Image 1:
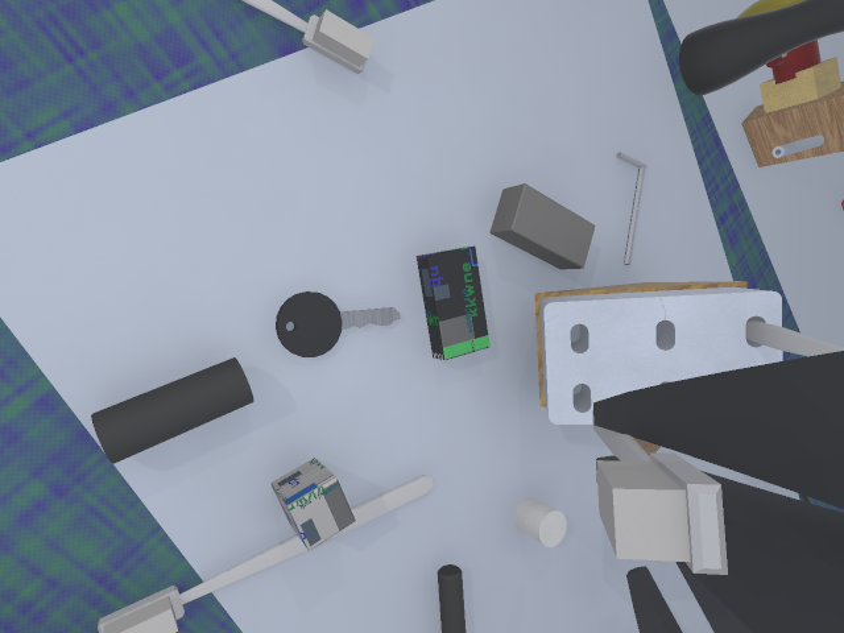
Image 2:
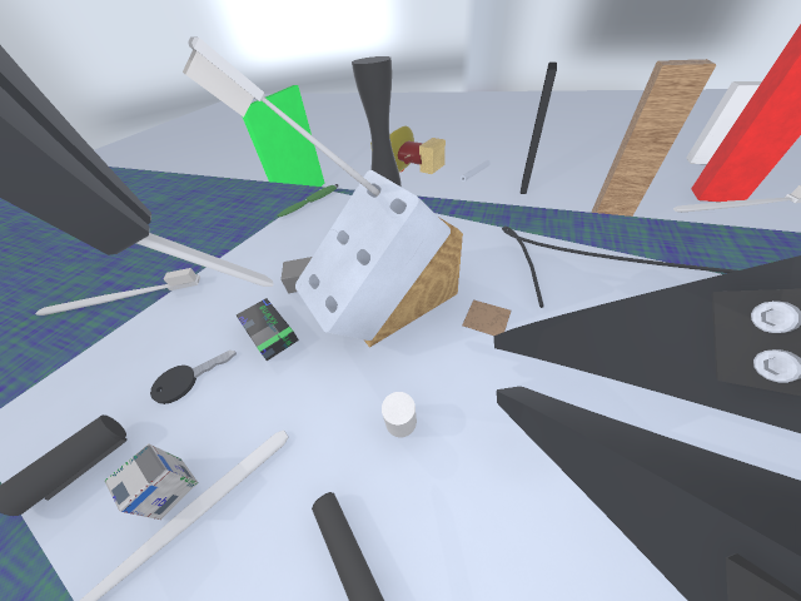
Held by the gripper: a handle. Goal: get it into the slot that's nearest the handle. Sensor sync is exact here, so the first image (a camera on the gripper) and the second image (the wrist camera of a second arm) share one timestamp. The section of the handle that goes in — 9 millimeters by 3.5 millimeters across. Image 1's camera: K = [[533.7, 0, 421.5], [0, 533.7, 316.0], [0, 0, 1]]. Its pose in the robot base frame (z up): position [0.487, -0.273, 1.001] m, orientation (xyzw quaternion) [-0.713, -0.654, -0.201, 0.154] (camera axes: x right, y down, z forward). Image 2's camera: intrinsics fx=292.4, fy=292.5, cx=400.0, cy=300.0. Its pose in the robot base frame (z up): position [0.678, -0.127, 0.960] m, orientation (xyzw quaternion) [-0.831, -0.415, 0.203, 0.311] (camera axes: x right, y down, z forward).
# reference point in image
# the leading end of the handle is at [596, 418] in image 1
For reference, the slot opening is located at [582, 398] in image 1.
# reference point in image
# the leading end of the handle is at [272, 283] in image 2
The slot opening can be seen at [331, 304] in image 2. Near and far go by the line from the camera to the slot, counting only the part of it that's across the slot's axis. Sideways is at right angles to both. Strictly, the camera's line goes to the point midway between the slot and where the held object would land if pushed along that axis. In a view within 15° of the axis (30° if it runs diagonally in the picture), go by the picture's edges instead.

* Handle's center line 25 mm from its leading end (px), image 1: [604, 426]
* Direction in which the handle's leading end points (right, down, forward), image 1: [0.21, 0.08, 0.97]
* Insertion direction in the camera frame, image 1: [0.17, -0.10, 0.98]
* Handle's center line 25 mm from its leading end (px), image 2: [218, 264]
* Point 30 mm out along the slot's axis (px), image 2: [288, 291]
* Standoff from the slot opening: 39.5 mm
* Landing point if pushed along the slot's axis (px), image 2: [330, 301]
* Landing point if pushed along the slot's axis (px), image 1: [583, 393]
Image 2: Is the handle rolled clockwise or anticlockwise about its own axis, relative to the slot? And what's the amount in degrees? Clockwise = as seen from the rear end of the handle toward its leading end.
0°
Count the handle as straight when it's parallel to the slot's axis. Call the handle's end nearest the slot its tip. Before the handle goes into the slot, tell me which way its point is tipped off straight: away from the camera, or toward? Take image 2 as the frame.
Toward
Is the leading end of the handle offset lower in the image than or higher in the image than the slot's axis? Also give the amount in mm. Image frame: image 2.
1.4 mm higher
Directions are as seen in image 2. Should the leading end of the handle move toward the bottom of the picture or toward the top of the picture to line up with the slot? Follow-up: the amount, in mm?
1.4 mm down
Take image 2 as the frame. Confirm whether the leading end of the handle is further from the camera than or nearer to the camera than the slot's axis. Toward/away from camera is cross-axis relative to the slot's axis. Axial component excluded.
Further
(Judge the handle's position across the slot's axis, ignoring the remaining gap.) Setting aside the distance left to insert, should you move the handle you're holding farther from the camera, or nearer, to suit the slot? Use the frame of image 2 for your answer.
Nearer
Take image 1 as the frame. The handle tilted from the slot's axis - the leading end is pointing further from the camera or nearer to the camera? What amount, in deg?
10° further
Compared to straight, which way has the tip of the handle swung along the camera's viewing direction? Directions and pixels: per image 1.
Away from the camera
